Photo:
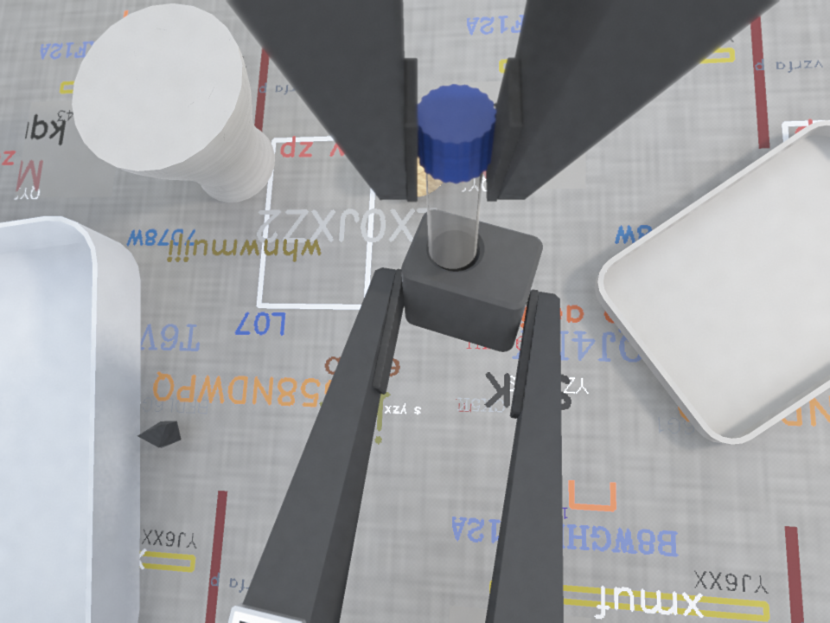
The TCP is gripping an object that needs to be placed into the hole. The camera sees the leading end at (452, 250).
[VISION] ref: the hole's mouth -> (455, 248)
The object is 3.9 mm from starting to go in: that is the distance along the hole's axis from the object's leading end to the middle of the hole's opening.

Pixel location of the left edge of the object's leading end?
(431, 249)
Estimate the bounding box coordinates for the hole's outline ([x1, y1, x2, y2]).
[430, 227, 480, 269]
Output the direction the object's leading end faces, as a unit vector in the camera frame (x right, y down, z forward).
[0.04, 0.46, 0.89]
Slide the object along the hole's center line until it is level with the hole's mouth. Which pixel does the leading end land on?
(452, 258)
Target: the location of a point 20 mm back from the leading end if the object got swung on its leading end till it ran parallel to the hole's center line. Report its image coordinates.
(455, 204)
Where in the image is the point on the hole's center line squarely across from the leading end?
(455, 239)
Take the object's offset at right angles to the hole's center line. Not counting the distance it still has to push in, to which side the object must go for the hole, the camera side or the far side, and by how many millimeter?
To the far side, 3.4 mm.
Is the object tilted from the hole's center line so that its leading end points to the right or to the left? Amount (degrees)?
1 deg right
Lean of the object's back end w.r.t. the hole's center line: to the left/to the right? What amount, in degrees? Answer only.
1 deg left
